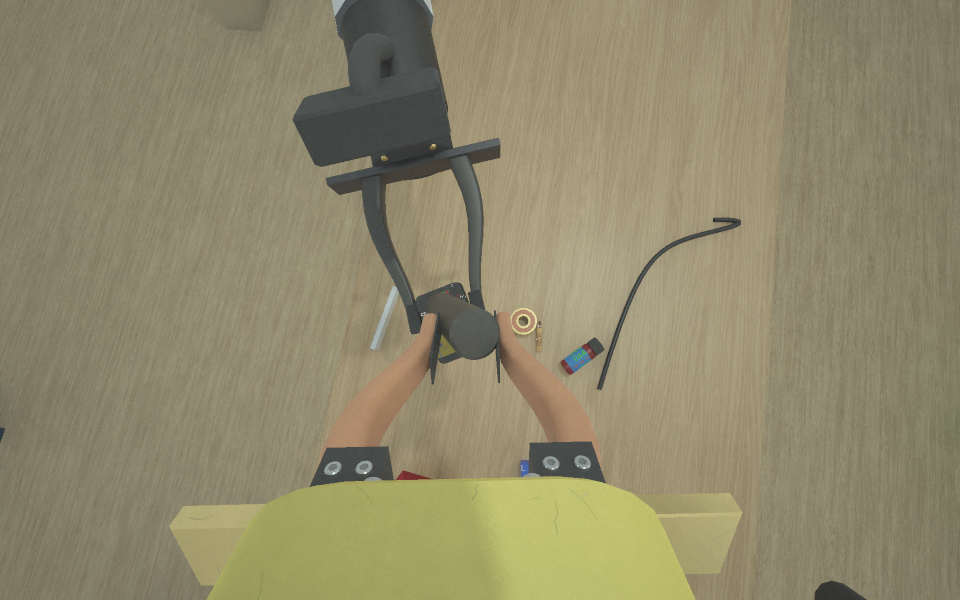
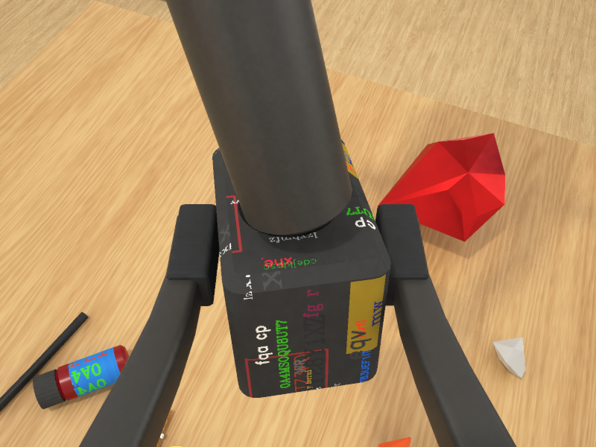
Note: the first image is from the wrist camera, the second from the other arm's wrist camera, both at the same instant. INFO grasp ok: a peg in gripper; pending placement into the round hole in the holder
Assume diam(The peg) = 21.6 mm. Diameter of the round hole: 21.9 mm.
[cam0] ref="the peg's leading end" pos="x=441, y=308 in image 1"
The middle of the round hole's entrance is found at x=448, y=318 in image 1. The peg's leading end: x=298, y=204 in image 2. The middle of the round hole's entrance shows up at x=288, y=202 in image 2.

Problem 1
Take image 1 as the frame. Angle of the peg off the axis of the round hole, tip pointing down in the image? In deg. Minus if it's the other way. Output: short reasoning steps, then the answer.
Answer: Tip at x=441, y=308
50 mm back along its center line: x=453, y=317
If it were straight, that would be at x=432, y=314
The difference has a component of 3.1 px down in the image
At about 1.82 px/mm, that's 3.1 / 1.82 = 1.7 mm
Its tail end leans asin(1.7 / 50) = 2° that way, so its tip points up in the image
Final answer: -2
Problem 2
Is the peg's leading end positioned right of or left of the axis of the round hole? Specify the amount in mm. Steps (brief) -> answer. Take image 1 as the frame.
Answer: Tip at x=441, y=308, round hole at x=448, y=318
Gap along the axis ≈ 6.4 mm
Pushed straight in, it lands at x=442, y=307
Its miss has a component of 5.8 px left
Scale that way ≈ 1.46 px/mm
Offset = 5.8 / 1.46 = 4.0 mm
Final answer: Left, 4.0 mm
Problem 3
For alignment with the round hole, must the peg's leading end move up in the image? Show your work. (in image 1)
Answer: Tip at x=441, y=308, round hole at x=448, y=318
Gap along the axis ≈ 6.4 mm
Pushed straight in, it lands at x=442, y=307
Its miss has a component of 11.3 px up in the image
Scale that way ≈ 1.45 px/mm
Offset = 11.3 / 1.45 = 7.8 mm
Final answer: No
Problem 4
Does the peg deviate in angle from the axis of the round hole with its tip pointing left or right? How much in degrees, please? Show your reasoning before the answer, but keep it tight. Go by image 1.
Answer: Tip at x=441, y=308
50 mm back along its center line: x=453, y=317
If it were straight, that would be at x=432, y=314
The difference has a component of 20.6 px right
At about 1.82 px/mm, that's 20.6 / 1.82 = 11.3 mm
Its tail end leans asin(11.3 / 50) = 13° that way, so its tip points left
Final answer: Left, 13 deg
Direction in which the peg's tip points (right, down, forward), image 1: [-0.22, -0.08, 0.97]
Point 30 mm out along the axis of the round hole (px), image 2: x=284, y=74
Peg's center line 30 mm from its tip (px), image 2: x=257, y=60
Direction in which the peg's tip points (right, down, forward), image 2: [0.23, 0.78, 0.58]
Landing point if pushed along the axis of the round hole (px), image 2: x=299, y=228
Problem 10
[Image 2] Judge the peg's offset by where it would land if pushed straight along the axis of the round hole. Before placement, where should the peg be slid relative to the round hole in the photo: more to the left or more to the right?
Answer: It should be slid more to the left.
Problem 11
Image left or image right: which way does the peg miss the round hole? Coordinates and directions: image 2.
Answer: Image right
